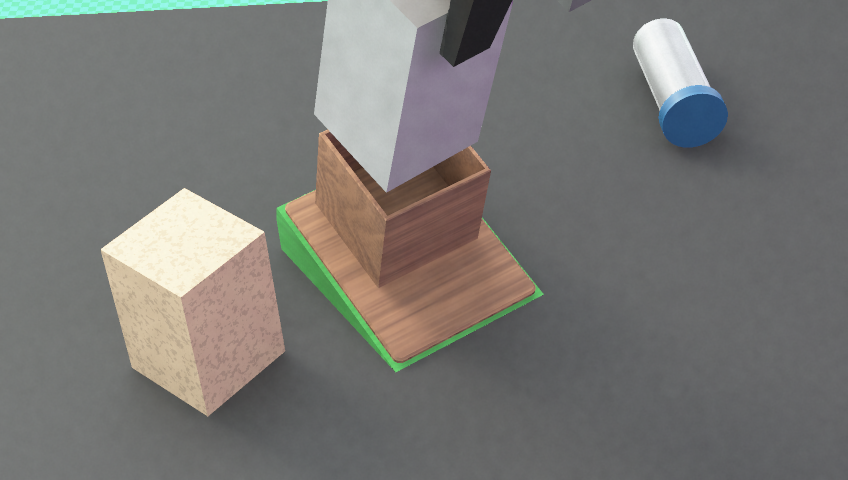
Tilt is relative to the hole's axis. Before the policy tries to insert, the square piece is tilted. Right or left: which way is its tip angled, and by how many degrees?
Left, 2.5 degrees
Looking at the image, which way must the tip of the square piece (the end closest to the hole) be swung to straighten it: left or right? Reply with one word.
right
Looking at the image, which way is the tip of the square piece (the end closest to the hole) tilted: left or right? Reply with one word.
left
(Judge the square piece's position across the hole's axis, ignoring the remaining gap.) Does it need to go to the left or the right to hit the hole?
right
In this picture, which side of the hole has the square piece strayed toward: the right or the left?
It has strayed toward the left.
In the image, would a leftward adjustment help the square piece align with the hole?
No
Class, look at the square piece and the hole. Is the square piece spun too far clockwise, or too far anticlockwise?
anticlockwise
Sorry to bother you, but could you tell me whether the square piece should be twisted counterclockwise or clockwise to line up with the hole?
Clockwise
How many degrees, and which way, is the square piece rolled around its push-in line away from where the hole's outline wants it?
5.5° counterclockwise.
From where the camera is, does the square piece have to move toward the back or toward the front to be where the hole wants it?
back
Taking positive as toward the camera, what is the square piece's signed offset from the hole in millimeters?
+8.3 mm
